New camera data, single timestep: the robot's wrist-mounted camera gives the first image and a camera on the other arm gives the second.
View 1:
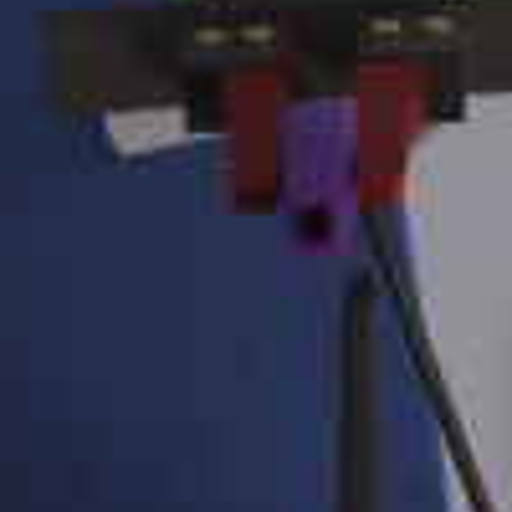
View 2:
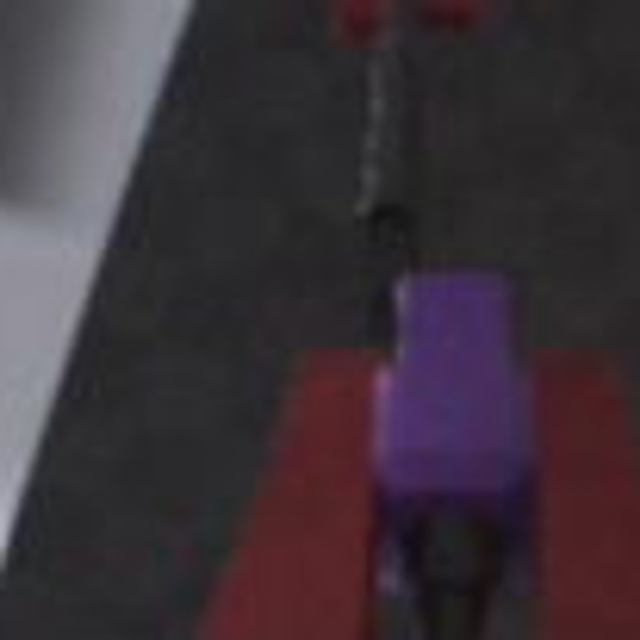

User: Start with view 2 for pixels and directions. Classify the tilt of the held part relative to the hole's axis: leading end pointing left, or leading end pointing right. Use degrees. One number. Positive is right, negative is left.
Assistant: 0

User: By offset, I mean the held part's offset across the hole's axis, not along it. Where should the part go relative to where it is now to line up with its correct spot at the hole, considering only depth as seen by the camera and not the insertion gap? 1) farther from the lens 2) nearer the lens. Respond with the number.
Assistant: 2

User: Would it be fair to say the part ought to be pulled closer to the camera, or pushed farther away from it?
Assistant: pulled

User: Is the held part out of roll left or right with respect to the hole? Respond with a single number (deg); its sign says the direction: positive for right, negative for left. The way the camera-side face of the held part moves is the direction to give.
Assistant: -4
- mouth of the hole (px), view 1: [314, 224]
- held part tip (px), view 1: [360, 289]
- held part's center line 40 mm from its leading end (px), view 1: [358, 497]
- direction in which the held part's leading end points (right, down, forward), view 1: [0.00, -0.66, 0.75]
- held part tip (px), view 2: [387, 313]
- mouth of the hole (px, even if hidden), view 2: [453, 328]
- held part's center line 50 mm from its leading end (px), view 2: [402, 58]
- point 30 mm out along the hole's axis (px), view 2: [453, 146]
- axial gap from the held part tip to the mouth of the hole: 0.0089 m
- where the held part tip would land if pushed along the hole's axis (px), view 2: [383, 375]
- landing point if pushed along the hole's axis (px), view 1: [360, 253]
